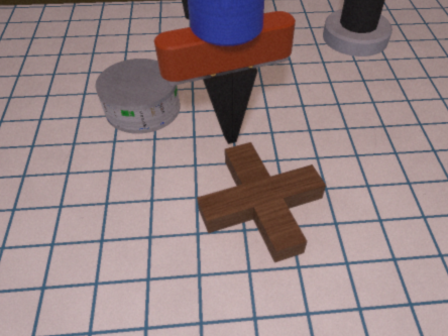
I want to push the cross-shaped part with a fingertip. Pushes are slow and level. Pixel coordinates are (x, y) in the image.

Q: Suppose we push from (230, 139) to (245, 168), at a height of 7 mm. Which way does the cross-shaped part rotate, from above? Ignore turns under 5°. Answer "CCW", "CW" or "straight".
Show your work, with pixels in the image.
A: In the image, it goes mostly down.
The center of mass is at (261, 197).
The push's line passes through the center of mass.
Pushing down, through the center of mass, slides it with almost no turn.
Answer: straight
